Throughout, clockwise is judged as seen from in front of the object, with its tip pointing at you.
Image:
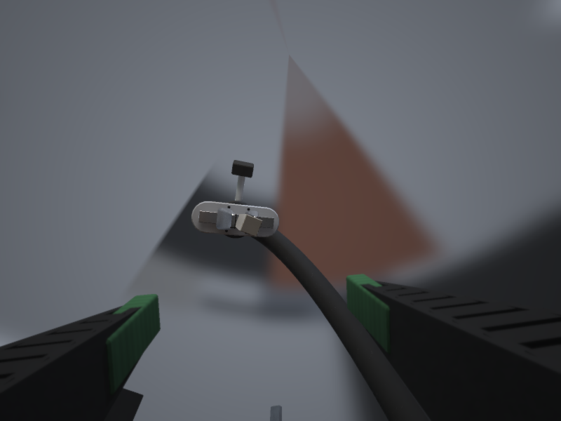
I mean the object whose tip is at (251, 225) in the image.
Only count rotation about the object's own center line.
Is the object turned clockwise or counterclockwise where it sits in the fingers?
Clockwise
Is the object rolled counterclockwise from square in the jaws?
No
